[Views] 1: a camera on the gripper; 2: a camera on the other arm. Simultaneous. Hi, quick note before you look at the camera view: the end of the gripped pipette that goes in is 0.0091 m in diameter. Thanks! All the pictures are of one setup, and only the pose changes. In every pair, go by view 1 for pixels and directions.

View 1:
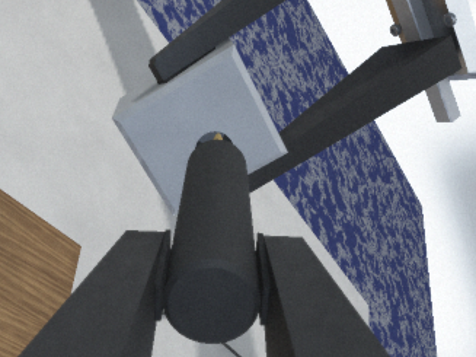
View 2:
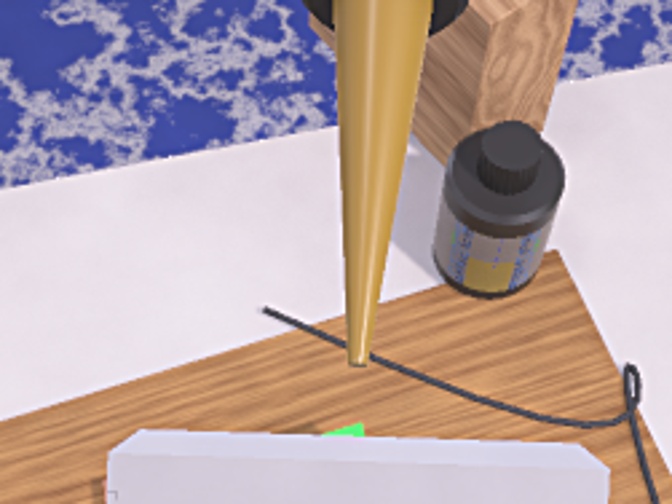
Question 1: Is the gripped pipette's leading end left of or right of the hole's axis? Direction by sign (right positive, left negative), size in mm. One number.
2.2

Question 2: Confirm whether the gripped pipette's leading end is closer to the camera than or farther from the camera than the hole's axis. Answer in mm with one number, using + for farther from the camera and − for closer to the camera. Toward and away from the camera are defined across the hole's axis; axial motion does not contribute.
-6.5

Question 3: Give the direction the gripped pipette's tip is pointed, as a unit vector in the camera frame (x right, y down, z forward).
[0.04, -0.48, 0.88]

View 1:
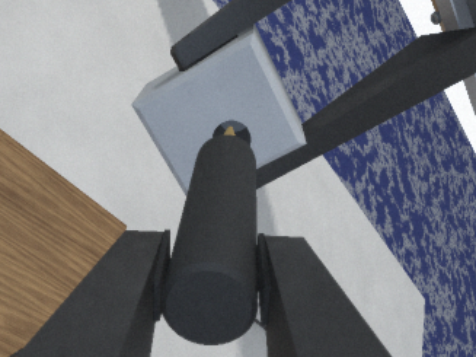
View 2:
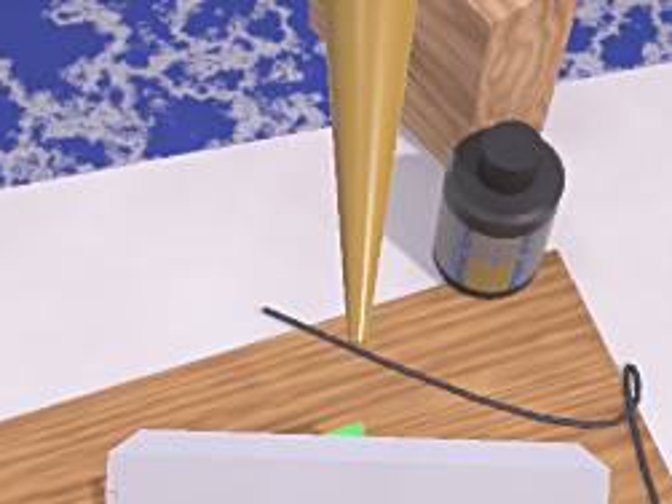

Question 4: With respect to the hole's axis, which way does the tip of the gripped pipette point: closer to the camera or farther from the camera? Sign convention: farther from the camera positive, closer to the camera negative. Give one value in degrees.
0

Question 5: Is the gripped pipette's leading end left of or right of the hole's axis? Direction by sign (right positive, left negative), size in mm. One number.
-0.8

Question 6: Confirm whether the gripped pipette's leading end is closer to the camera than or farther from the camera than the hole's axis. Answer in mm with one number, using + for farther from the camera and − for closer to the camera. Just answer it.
-6.2

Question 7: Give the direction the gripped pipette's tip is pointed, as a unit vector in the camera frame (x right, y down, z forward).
[0.08, -0.50, 0.86]
